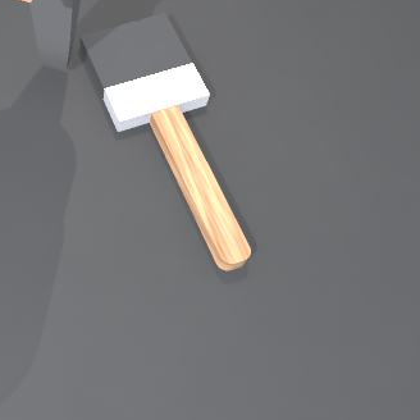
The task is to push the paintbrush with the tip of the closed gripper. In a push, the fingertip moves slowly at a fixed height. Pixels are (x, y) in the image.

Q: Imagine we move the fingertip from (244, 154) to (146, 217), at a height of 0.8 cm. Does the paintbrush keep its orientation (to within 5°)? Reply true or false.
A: false
